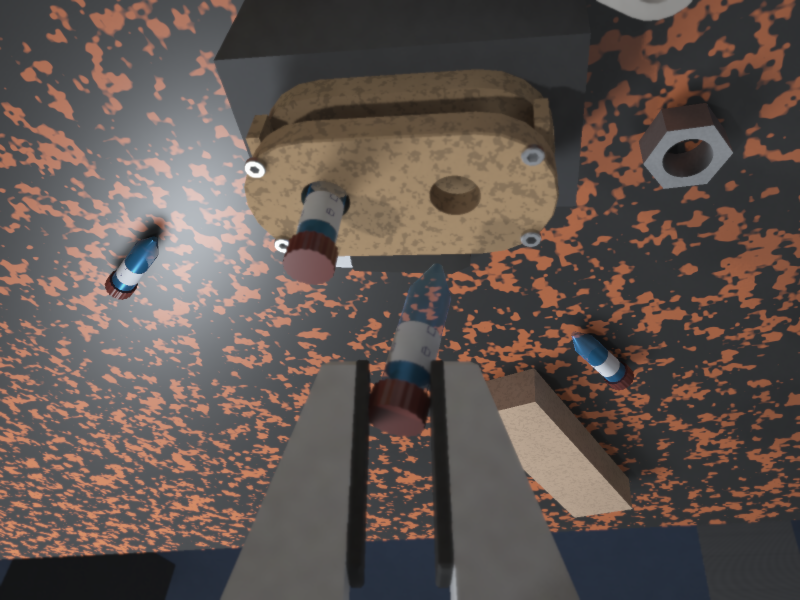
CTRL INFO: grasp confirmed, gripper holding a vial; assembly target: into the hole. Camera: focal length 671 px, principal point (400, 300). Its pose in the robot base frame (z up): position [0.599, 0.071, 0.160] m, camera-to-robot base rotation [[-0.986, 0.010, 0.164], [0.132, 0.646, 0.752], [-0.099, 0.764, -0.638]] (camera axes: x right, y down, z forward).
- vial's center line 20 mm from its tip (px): (415, 347)
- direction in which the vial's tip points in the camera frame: [0.24, -0.76, 0.60]
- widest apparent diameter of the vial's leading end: 10 px
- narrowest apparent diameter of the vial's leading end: 7 px
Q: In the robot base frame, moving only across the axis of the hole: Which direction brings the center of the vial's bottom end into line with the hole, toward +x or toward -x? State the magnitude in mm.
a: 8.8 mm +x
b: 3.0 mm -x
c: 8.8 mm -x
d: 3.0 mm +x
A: b
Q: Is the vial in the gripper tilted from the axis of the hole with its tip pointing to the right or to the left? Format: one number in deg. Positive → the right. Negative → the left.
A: +8.2
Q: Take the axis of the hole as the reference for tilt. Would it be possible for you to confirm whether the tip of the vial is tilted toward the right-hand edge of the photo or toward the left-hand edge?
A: It is tilted toward the right-hand edge.
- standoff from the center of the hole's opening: 16.7 mm
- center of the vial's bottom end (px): (437, 266)
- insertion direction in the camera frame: [0.10, -0.76, 0.64]
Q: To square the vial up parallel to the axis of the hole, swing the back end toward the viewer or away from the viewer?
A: toward
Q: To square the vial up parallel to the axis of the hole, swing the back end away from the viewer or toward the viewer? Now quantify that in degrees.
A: 1.9° toward
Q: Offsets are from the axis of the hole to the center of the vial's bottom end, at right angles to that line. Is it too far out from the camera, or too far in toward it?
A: Too far out from the camera, 4.3 mm.
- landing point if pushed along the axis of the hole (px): (442, 210)
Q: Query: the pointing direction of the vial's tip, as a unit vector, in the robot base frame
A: [-0.15, -0.01, -0.99]
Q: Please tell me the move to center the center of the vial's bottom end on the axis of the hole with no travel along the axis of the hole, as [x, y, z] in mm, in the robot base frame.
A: [-3.0, -4.0, 0.0]
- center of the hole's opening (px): (455, 195)
